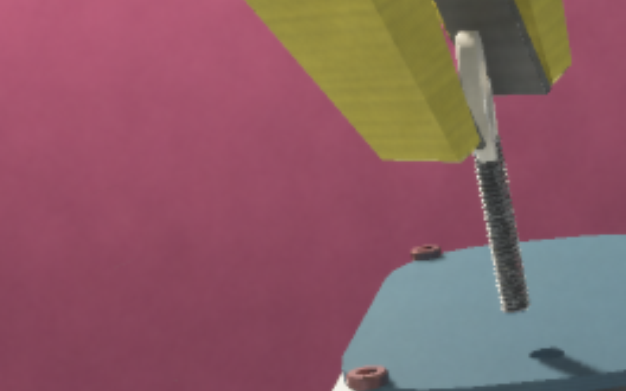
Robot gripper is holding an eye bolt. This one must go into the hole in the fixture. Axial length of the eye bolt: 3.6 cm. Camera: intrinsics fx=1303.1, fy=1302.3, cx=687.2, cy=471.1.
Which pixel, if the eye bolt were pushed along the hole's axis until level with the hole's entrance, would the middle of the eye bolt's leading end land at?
(521,347)
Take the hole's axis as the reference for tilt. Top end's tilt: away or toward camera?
toward
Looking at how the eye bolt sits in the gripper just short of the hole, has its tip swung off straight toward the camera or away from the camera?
Its tip has swung 4° away from the camera.
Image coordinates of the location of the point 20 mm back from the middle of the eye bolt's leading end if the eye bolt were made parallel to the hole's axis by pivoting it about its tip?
(496,157)
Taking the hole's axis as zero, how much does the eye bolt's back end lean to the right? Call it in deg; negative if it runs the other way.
-3
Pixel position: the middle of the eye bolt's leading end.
(516,308)
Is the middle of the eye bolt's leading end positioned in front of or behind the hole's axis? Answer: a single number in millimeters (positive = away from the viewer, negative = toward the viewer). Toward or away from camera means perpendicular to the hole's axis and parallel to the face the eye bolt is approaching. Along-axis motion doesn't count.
4.0
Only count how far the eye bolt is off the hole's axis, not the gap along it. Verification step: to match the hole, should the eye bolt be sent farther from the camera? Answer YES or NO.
NO
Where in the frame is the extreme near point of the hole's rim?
(548,358)
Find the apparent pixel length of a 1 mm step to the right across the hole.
7.6
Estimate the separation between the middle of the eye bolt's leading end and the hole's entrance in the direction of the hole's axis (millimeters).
5.4
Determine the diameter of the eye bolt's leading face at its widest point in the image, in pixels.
29
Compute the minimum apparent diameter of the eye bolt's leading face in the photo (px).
10
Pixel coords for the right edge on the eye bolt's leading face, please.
(530,306)
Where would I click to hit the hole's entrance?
(547,353)
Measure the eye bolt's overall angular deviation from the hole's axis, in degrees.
5
